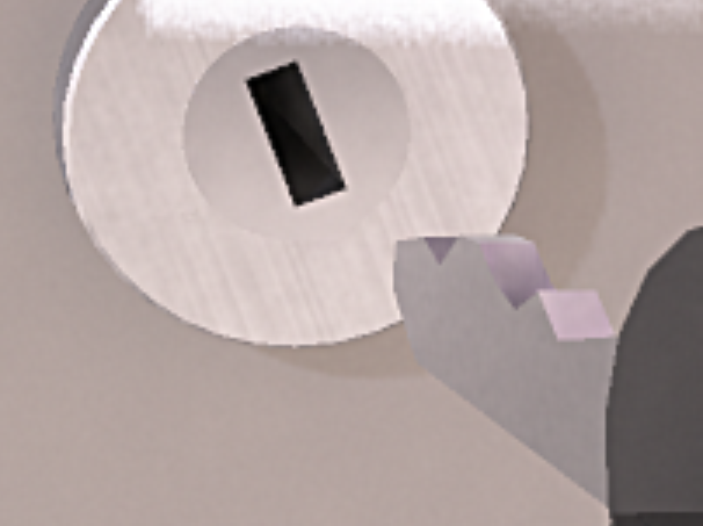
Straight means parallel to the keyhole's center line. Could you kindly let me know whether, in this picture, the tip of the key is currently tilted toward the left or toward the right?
The tip is tilted toward the left.
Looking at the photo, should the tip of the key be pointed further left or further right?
It should be pointed further right.
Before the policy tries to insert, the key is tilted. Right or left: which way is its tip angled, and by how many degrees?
Left, 8.9 degrees
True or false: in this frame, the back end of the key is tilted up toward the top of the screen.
True
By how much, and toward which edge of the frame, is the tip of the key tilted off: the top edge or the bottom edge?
2.6° toward the bottom edge
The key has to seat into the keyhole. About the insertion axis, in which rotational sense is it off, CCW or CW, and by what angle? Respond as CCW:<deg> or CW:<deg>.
CW:23.6
